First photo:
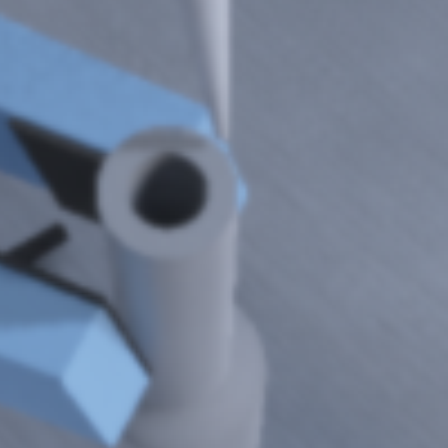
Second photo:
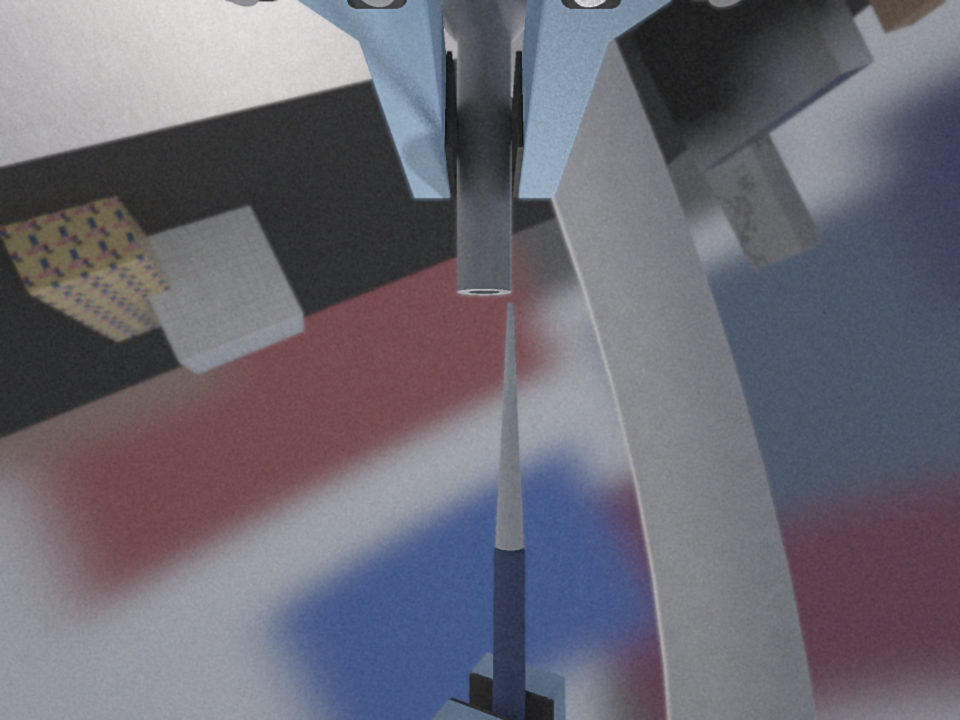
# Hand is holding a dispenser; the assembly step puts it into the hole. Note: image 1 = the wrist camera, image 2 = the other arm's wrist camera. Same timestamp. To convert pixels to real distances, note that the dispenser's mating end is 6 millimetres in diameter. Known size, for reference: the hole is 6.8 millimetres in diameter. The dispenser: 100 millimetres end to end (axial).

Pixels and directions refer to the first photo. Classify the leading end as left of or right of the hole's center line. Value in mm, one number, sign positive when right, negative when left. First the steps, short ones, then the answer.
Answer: Leading end at (221, 134), hole at (167, 190)
Gap along the axis ≈ 2.2 mm
Pushed straight in, it lands at (221, 143)
Its miss has a component of 54.0 px right
Scale that way ≈ 12.09 px/mm
Offset = 54.0 / 12.09 = 4.5 mm
Answer: 4.5
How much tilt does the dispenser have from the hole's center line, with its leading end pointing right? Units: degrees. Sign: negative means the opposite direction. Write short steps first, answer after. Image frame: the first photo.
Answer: Leading end at (221, 134)
20 mm back along its center line: (207, 34)
If it were straight, that would be at (223, 39)
The difference has a component of 16.2 px left
At about 13.57 px/mm, that's 16.2 / 13.57 = 1.2 mm
Its back end leans asin(1.2 / 20) = 3° that way, so its leading end points right
Answer: 3
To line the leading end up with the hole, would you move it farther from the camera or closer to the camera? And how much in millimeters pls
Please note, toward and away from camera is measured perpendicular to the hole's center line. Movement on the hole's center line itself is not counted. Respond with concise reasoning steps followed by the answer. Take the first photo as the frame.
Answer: The first photo: leading end at (221, 134), hole at (167, 190)
The second photo: leading end at (510, 303), hole at (484, 292)
Let g be the gap along the axis, d the offset away from the first photo's camera, and s the offset to the right in the first photo
s ≈ 4.5 mm
In the first photo it looks 4.4 mm out along the axis: 0.32 g + 0.95 d - 0.03 s = 4.4
In the second photo it looks 2.4 mm out along the axis: 0.99 g - 0.05 d + 0.1 s = 2.4
Solving: g = 2.2 mm, d = 4.0 mm
Answer: 4.0 mm closer
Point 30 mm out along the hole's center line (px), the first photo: (161, 52)
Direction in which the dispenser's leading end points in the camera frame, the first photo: [0.08, 0.28, 0.96]
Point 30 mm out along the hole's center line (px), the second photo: (484, 432)
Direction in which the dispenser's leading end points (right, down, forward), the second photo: [0.01, -1.00, 0.06]
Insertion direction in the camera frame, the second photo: [0.00, -1.00, -0.01]
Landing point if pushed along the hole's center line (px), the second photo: (510, 293)
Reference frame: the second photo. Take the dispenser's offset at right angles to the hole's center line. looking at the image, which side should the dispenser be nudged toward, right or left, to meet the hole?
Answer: left
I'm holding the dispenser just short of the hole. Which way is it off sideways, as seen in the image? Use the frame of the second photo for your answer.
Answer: Right.
